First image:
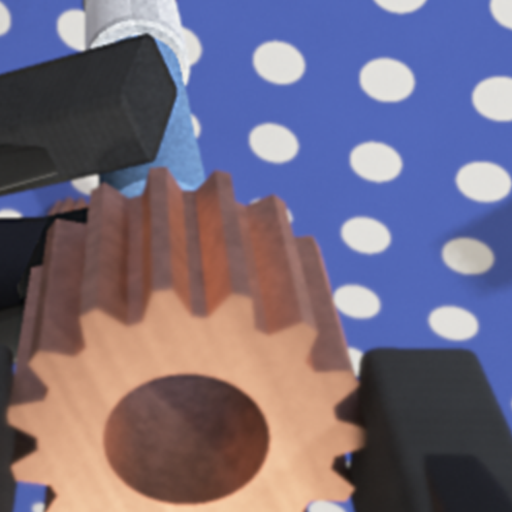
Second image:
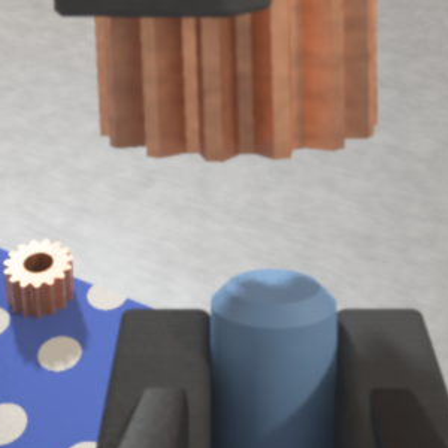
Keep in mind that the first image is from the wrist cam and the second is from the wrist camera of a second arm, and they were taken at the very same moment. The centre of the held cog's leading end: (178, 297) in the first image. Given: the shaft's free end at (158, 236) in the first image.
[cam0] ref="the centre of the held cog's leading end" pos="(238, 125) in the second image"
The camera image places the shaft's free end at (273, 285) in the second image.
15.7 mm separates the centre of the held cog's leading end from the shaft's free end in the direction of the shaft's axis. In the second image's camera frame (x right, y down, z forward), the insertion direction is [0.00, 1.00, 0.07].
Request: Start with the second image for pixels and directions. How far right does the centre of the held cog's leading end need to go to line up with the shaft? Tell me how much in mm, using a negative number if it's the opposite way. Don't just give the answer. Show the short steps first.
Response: Leading end at (238, 125), shaft at (273, 285)
Gap along the axis ≈ 15.7 mm
Pushed straight on, it lands at (238, 277)
Its miss has a component of 34.8 px left
Scale that way ≈ 9.91 px/mm
Offset = 34.8 / 9.91 = 3.5 mm
Final answer: 3.5
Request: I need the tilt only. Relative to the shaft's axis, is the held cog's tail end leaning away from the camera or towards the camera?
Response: towards
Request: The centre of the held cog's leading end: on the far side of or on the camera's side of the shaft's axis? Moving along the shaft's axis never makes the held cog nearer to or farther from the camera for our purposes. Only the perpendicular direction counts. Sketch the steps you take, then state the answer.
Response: The second image: leading end at (238, 125), shaft at (273, 285)
The first image: leading end at (178, 297), shaft at (158, 236)
Let g be the gap along the axis, d the offset away from the second image's camera, and s the offset to the right in the second image
s ≈ -3.5 mm
In the second image it looks 15.3 mm out along the axis: 0.93 g + 0.36 d + 0.01 s = 15.3
In the first image it looks 1.1 mm across the axis (right is positive): 0.97 d + 0.26 s = 1.1
Solving: g = 15.7 mm, d = 2.1 mm
Final answer: far side
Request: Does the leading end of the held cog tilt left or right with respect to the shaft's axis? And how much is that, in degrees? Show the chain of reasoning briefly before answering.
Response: Leading end at (238, 125)
10 mm back along its center line: (235, 27)
If it were straight, that would be at (238, 26)
The difference has a component of 2.8 px left
At about 10.02 px/mm, that's 2.8 / 10.02 = 0.3 mm
Its tail end leans asin(0.3 / 10) = 2° that way, so its leading end points right
Final answer: right, 2 degrees
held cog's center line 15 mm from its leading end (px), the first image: (184, 416)
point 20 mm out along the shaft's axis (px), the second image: (274, 85)
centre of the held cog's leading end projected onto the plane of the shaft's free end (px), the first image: (164, 204)
